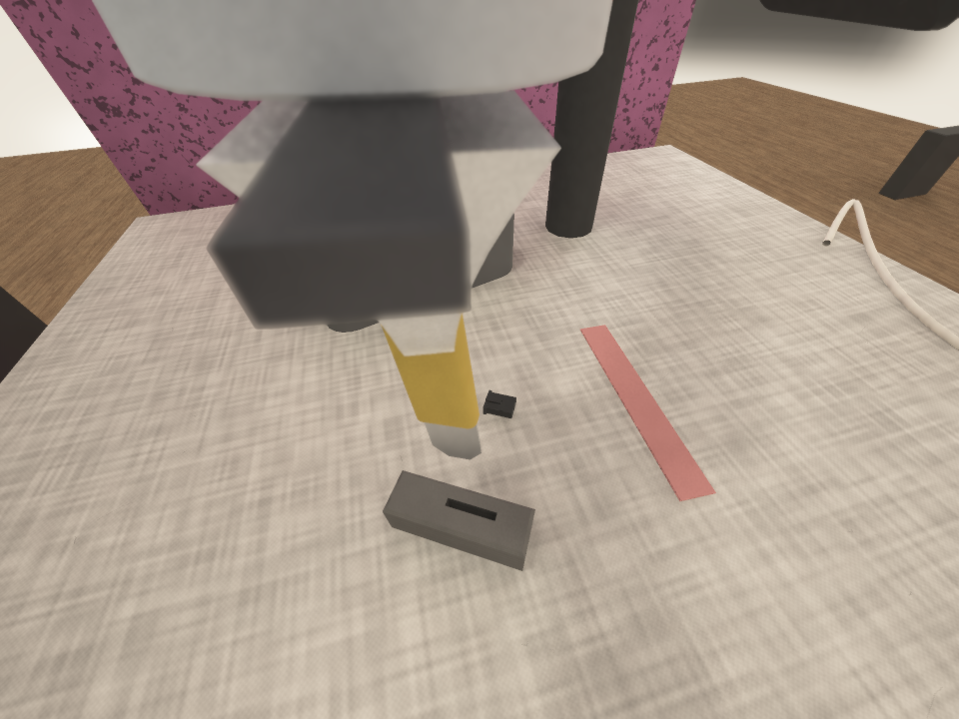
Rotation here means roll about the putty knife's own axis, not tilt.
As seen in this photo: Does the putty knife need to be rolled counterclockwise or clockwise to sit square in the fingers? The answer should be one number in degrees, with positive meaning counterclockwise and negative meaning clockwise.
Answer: 21
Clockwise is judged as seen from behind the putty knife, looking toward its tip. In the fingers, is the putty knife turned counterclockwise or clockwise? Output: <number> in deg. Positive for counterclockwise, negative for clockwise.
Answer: -21
